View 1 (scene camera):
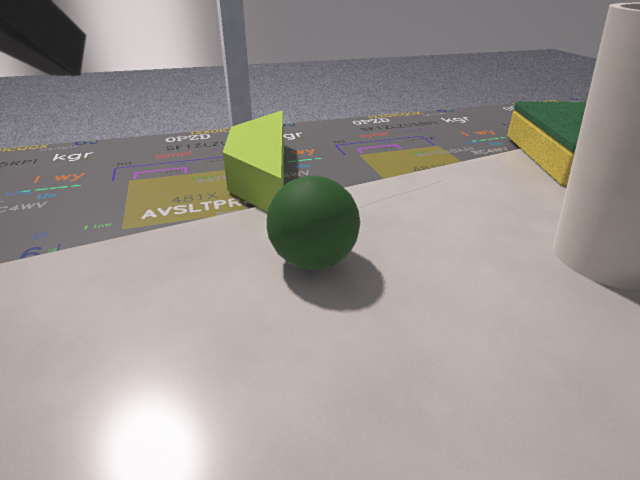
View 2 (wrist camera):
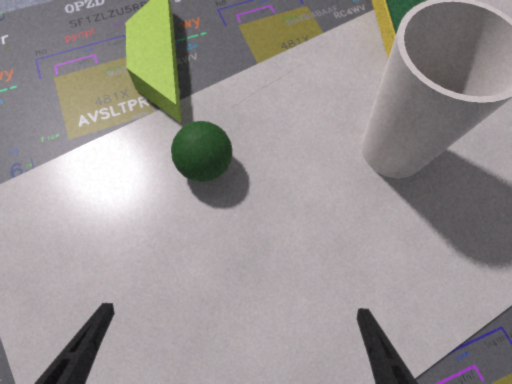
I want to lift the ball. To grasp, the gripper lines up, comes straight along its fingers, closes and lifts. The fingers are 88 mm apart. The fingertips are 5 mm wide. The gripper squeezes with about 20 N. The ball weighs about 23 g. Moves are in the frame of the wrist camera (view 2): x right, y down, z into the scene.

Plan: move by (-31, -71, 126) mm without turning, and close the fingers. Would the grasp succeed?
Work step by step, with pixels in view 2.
Open fingertips: (135, 149) and (263, 153)
Their height above the table: 22 mm
Way in: clear.
The fingers overlap it by 20 mm from their tips.
Width at the pads: 41 mm
Once gripped, the pads press on it about 5° from head-on.
Weight: about 23 g
Center of mass: (202, 151)
The pads can hold that.
Answer: Yes

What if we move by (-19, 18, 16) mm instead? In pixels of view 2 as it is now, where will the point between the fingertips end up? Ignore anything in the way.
(190, 343)

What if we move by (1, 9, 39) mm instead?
(242, 303)
